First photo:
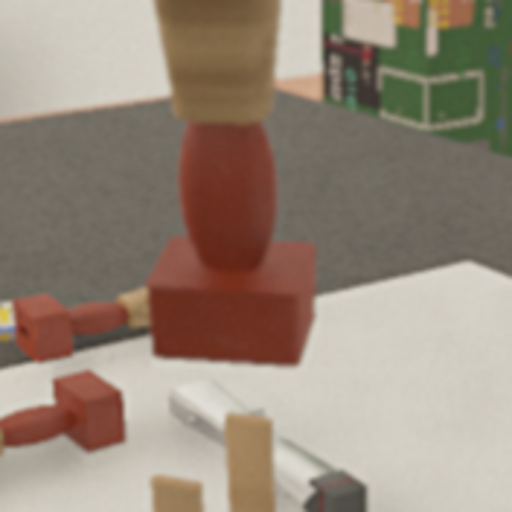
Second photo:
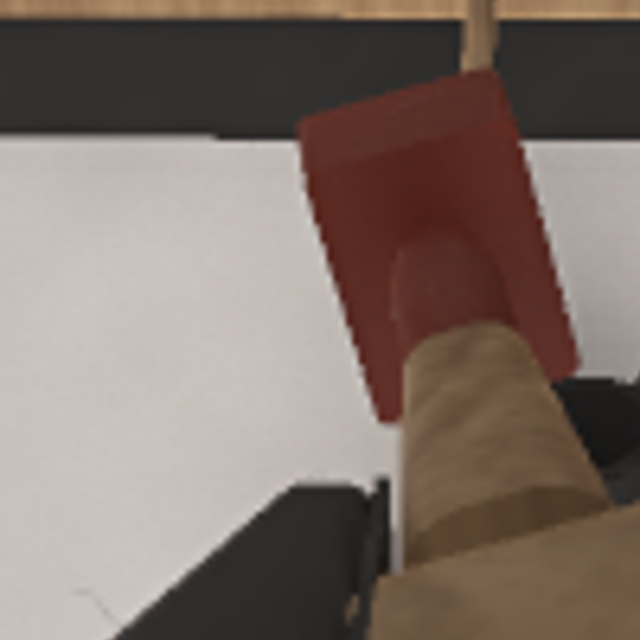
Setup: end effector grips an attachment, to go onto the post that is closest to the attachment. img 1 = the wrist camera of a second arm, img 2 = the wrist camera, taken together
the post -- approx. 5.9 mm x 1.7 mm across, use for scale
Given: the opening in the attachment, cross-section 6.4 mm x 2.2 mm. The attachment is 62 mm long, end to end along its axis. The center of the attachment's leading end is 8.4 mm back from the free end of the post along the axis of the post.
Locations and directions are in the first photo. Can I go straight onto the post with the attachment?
No. Swing the attachment's back end 8.7° to the far side, pivoting on its leading end. Turn it 14.0° clockwise, as seen from its back end. Shift the attachment 1.0 mm right and 3.1 mm to the near side. Then slide it straight on.
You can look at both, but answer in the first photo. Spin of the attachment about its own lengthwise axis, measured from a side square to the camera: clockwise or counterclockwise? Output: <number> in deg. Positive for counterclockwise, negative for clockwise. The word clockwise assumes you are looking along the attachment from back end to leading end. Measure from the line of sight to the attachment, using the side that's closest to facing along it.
-13.1
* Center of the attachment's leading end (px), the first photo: (235, 337)
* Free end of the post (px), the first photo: (248, 417)
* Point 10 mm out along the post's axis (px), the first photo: (244, 333)
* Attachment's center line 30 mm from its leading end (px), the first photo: (222, 79)
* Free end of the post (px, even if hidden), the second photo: (473, 123)
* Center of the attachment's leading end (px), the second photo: (430, 215)
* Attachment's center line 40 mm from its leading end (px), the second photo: (511, 538)
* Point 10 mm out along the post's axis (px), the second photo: (468, 192)
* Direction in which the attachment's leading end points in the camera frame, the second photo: [-0.14, -0.43, 0.89]
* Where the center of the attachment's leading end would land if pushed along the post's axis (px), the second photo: (436, 156)
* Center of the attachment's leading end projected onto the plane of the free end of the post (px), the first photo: (238, 407)
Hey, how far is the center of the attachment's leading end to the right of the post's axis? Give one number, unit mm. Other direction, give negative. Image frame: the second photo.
-2.1
